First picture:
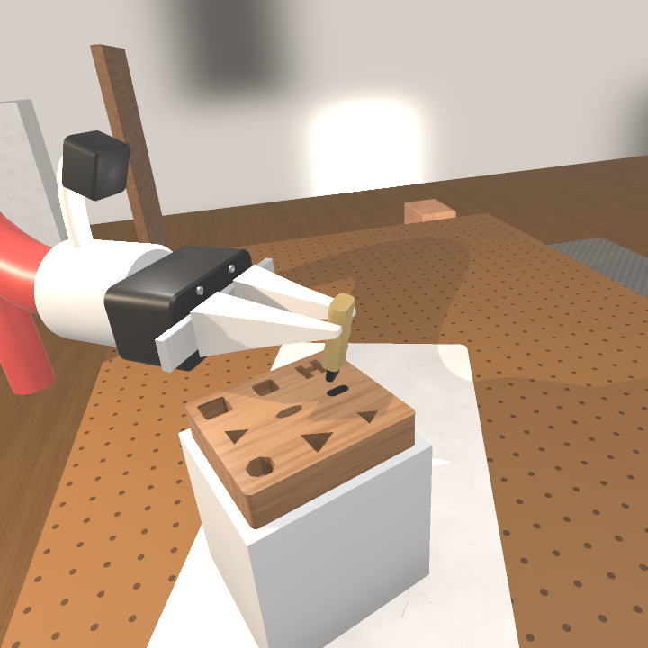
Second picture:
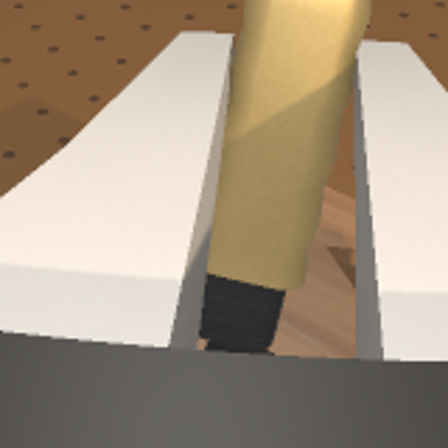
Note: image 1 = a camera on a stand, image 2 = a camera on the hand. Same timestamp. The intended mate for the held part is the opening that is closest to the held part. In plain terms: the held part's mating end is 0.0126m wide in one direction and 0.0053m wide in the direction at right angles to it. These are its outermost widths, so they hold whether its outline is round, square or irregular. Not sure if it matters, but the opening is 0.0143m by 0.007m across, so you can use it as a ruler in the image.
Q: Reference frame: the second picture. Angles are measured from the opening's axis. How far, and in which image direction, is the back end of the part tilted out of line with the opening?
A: 10° to the right

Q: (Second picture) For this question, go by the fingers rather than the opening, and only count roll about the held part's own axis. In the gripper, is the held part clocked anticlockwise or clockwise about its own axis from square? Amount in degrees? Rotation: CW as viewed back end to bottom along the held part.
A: 3 degrees clockwise

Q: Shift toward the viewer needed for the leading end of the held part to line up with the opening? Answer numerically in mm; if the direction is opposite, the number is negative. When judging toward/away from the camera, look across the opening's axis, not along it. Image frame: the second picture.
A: -3.8

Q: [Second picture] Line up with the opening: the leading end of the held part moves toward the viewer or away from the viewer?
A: away

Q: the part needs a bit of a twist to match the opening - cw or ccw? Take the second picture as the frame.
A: cw

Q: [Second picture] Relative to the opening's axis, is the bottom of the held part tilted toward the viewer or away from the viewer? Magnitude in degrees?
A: 13 degrees toward

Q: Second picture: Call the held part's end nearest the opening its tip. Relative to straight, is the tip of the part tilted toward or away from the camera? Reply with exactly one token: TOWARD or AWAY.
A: TOWARD
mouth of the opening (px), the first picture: (337, 390)
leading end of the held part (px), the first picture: (332, 375)
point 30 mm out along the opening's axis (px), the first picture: (334, 348)
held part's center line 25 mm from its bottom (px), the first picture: (336, 346)
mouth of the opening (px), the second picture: (246, 359)
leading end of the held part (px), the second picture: (231, 337)
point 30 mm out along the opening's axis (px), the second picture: (252, 211)
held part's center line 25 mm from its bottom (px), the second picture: (265, 189)
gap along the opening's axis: 8.7 mm
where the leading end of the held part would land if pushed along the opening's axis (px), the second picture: (230, 376)
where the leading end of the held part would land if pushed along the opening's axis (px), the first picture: (333, 387)

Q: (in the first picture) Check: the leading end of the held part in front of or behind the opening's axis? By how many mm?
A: 3.7 mm behind
